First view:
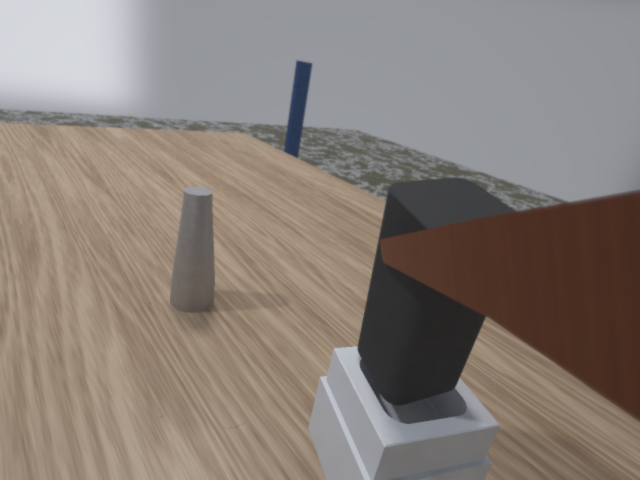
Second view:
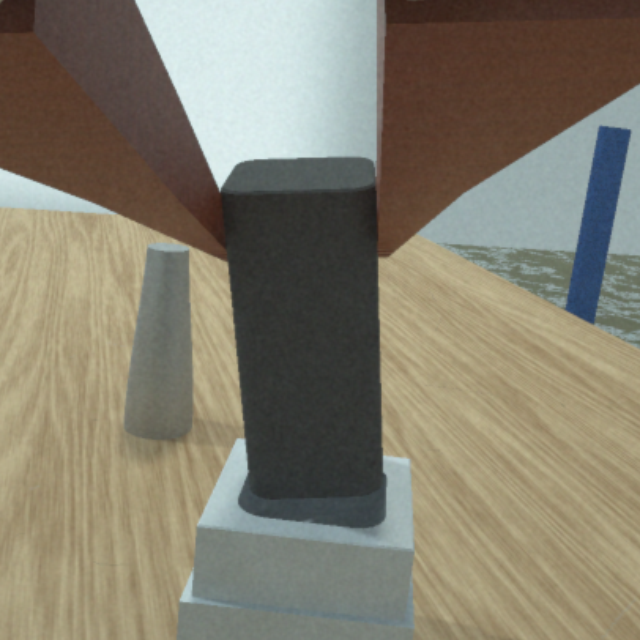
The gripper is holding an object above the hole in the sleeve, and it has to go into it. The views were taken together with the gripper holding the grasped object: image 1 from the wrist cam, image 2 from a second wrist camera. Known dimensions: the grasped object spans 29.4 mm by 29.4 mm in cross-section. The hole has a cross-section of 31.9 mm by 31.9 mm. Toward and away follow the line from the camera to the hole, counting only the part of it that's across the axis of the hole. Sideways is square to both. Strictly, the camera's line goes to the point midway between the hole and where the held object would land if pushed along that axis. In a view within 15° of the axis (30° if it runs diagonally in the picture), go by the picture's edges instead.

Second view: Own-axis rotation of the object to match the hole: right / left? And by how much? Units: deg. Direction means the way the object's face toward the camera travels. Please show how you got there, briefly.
Across its lower end, its midline runs from (256, 463) to (380, 459)
Matched to the hole, that would run from (257, 462) to (380, 461)
So it's rolled about 3° right
Answer: left, 3°
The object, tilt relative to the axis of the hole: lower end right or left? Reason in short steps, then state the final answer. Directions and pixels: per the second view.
Lower end at (318, 461)
50 mm back along its center line: (306, 255)
If it were straight, that would be at (342, 249)
The difference has a component of 34.5 px left
At about 4.75 px/mm, that's 34.5 / 4.75 = 7.3 mm
Its back end leans asin(7.3 / 50) = 8° that way, so its lower end points right
Answer: right
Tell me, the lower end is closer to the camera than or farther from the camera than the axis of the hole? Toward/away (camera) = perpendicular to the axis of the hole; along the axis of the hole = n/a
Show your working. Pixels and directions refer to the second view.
The second view: lower end at (318, 461), hole at (316, 487)
The first view: lower end at (405, 364), hole at (411, 383)
Let g be the gap along the axis, d the offset away from the second view's camera, and s the offset to the right in the second view
s ≈ -0.1 mm
In the second view it looks 5.8 mm out along the axis: 0.89 g + 0.45 d = 5.8
In the first view it looks -4.1 mm across the axis (right is positive): -0.71 d + 0.71 s = -4.1
Solving: g = 3.6 mm, d = 5.7 mm
Answer: farther
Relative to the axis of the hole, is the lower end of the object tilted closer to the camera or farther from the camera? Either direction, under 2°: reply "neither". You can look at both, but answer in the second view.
farther
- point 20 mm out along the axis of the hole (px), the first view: (426, 338)
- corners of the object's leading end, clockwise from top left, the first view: (354, 343), (418, 328), (460, 387), (389, 408)
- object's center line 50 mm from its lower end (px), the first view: (438, 253)
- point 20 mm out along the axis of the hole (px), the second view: (325, 404)
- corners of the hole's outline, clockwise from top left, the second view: (256, 450), (387, 465), (385, 531), (232, 513)
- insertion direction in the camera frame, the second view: [-0.12, 0.96, 0.25]
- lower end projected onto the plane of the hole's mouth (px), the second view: (316, 476)
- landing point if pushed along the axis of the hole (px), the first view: (402, 372)
